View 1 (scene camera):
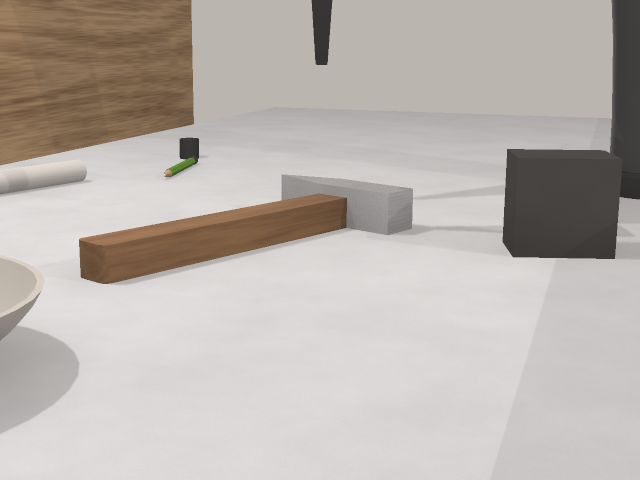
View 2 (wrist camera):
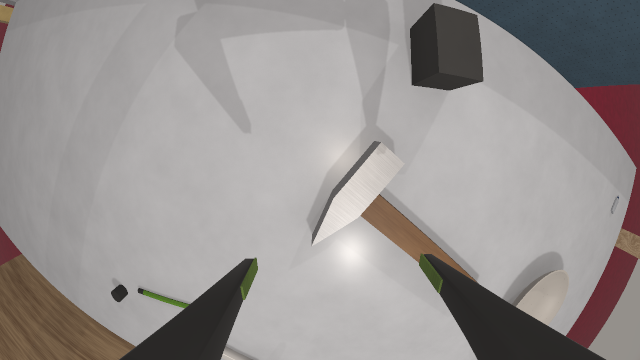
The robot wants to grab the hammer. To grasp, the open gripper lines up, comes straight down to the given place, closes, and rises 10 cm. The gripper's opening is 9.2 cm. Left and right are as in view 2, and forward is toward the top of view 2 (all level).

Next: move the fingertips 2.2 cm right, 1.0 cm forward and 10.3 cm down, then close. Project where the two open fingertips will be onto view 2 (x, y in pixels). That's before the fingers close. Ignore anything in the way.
[305, 198] and [402, 197]

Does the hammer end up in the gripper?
Yes.
